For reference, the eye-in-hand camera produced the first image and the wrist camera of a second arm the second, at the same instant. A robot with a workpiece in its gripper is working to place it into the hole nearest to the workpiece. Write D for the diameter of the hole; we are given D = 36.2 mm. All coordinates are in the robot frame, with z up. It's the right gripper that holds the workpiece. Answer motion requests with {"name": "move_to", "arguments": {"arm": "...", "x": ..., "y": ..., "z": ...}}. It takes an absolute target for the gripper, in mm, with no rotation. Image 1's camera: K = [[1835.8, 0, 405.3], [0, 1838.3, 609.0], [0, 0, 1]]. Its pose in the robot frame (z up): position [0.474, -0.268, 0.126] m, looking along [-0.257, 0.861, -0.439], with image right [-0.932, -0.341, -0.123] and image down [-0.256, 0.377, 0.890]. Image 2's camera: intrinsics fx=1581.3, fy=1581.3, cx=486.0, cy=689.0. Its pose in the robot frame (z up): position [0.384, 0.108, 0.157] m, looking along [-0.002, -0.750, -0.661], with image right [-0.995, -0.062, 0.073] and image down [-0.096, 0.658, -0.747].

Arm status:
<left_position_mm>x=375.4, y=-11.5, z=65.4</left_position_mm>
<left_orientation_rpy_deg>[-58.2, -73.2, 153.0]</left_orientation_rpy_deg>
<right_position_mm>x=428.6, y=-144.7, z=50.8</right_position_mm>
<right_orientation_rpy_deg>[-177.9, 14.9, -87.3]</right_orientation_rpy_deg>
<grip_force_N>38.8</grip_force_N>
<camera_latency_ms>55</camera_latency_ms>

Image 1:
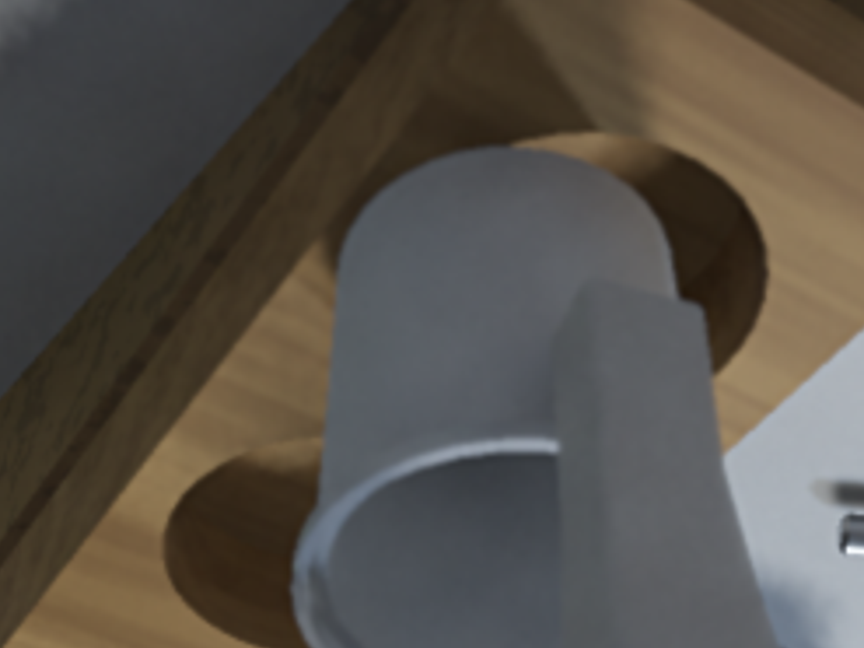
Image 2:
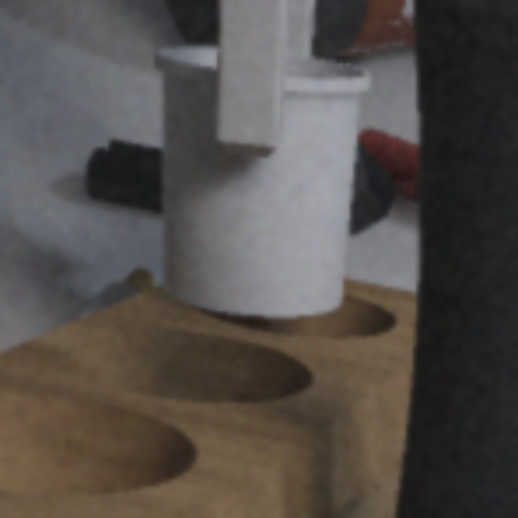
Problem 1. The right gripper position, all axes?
x=428.6, y=-144.7, z=50.8
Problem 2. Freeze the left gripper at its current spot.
{"name": "move_to", "arguments": {"arm": "left", "x": 375.4, "y": -11.5, "z": 65.4}}
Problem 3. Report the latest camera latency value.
55 ms
